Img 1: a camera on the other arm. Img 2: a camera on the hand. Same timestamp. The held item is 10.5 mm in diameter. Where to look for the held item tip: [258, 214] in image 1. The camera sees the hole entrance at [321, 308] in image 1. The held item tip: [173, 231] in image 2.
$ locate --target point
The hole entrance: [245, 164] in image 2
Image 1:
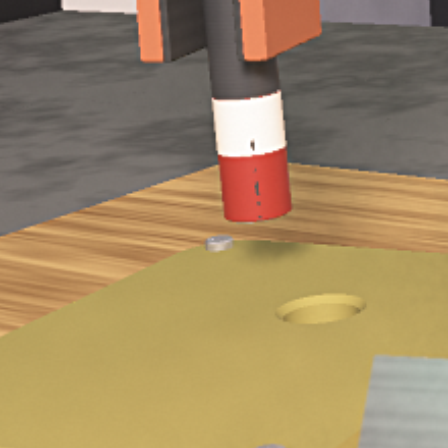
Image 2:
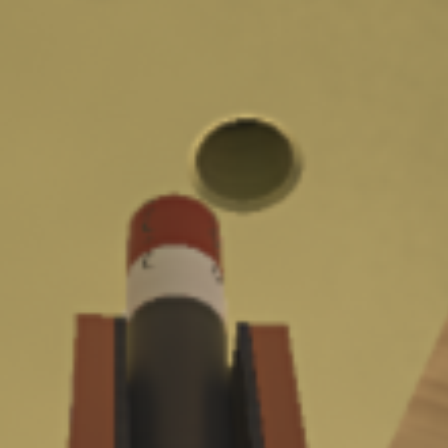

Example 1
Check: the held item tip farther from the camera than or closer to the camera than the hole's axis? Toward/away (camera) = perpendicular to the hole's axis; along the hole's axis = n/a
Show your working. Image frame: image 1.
Image 1: tip at [258, 214], hole at [321, 308]
Image 2: tip at [173, 231], hole at [245, 164]
Let g be the gap along the axis, d the offset away from image 1's camera, and s the offset to the right in image 1
s ≈ -8.4 mm
In image 1 it looks 15.2 mm out along the axis: 0.95 g + 0.3 d = 15.2
In image 2 it looks 6.4 mm out along the axis: 0.54 g - 0.83 d - 0.17 s = 6.4
Solving: g = 14.8 mm, d = 3.7 mm
=> Farther

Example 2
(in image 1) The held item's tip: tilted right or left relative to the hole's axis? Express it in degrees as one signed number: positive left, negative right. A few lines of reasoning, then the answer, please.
Tip at [258, 214]
20 mm back along its center line: [245, 87]
If it were straight, that would be at [248, 87]
The difference has a component of 2.8 px left
At about 6.59 px/mm, that's 2.8 / 6.59 = 0.4 mm
Its rear end leans asin(0.4 / 20) = 1° that way, so its tip points right
=> -1

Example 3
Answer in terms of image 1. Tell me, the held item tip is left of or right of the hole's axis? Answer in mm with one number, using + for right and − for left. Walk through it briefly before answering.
Tip at [258, 214], hole at [321, 308]
Gap along the axis ≈ 14.8 mm
Pushed straight in, it lands at [265, 307]
Its miss has a component of 55.0 px left
Scale that way ≈ 6.54 px/mm
Offset = 55.0 / 6.54 = 8.4 mm
=> -8.4
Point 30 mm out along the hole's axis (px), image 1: [306, 117]
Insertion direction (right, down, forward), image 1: [0.06, 0.99, 0.08]
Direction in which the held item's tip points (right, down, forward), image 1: [0.09, 0.99, 0.08]
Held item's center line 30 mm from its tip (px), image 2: [177, 406]
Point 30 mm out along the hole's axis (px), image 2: [266, 317]
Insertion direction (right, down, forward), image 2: [0.04, -0.51, 0.86]
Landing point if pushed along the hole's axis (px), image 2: [169, 161]
